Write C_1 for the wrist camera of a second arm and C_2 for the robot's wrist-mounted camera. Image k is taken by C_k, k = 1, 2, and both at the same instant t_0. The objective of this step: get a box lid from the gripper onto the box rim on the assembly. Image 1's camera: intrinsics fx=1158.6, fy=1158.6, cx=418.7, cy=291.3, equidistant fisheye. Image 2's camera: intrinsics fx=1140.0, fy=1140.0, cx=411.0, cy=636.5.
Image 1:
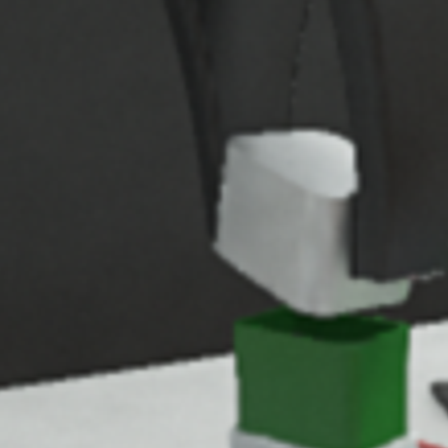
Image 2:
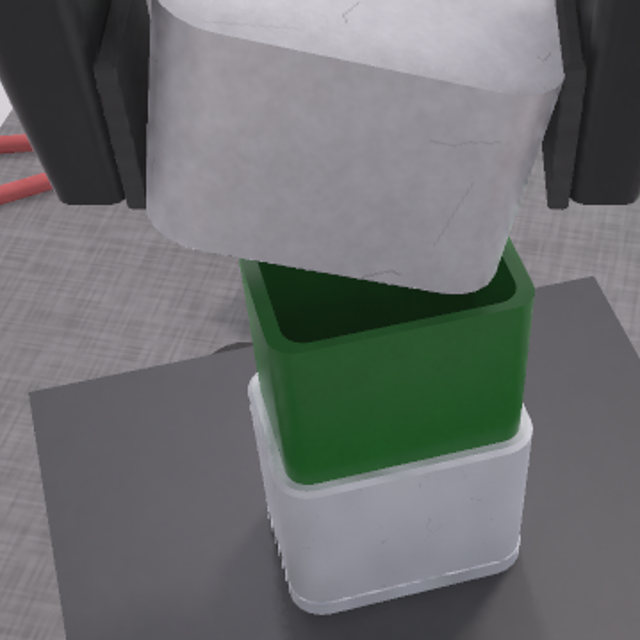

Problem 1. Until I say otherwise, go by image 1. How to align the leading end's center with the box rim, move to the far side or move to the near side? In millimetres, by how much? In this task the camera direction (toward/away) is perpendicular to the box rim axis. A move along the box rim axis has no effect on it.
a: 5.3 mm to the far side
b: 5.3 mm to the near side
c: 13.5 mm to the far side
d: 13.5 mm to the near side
b
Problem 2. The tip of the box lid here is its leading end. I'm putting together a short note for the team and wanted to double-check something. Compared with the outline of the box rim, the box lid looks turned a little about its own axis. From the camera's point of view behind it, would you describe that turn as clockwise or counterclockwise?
Clockwise
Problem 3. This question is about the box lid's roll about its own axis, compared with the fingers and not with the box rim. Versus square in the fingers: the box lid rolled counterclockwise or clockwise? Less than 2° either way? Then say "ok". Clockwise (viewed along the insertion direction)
ok
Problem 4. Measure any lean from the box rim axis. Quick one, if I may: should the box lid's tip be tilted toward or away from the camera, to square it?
Toward
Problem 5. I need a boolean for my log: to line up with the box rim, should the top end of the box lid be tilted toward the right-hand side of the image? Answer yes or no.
no
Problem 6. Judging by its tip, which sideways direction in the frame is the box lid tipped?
Left
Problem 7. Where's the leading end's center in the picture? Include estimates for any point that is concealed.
[309, 271]
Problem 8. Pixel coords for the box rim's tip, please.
[321, 324]
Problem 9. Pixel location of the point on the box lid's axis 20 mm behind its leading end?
[323, 172]
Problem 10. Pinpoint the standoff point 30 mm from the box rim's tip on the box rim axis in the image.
[321, 164]
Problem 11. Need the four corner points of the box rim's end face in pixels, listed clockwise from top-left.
[227, 322], [292, 303], [416, 325], [354, 348]
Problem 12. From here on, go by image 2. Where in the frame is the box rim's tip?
[384, 268]
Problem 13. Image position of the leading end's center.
[328, 190]
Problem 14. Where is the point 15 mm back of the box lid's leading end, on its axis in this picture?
[353, 54]
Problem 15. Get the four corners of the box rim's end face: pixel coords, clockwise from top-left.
[232, 236], [484, 188], [542, 302], [271, 359]
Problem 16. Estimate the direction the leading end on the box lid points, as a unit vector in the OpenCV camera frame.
[-0.22, 0.52, 0.83]
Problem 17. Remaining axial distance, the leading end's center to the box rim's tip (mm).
9.0 mm
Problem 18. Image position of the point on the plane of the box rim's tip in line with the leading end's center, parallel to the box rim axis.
[333, 261]
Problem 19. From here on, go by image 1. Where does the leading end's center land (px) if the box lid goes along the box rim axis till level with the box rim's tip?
[309, 317]
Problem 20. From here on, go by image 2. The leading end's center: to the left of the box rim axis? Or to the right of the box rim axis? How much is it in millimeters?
Left, 5.5 mm
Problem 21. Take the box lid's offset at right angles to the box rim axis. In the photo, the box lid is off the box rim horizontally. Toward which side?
The left side
